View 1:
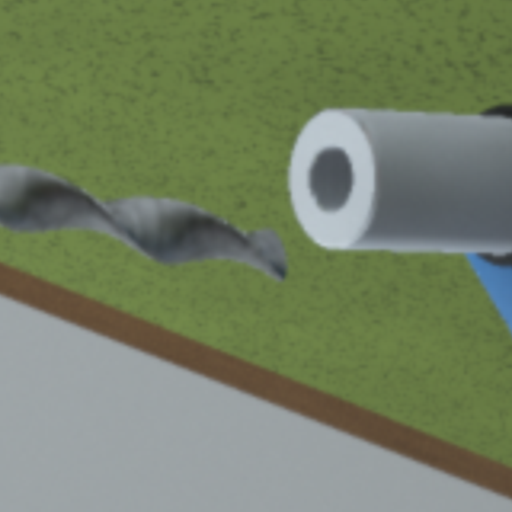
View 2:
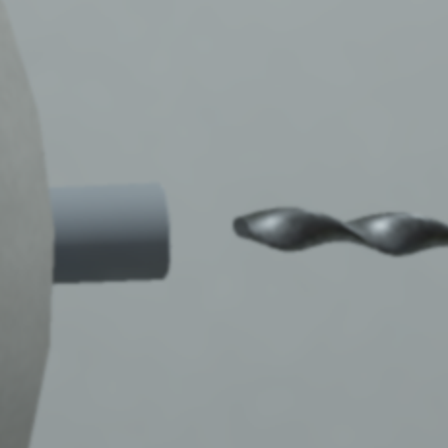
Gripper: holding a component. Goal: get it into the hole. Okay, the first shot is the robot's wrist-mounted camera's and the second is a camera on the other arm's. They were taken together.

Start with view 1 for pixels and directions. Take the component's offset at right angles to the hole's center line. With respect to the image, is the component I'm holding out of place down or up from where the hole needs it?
down
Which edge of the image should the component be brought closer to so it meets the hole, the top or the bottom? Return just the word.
top
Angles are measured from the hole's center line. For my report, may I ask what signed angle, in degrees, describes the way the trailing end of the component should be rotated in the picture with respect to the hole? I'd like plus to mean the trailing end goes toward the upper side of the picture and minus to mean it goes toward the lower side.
-9°
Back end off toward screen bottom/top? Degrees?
Toward screen top, 9°
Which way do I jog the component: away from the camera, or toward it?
away
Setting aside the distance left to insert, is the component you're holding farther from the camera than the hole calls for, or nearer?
Nearer
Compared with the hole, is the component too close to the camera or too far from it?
Too close
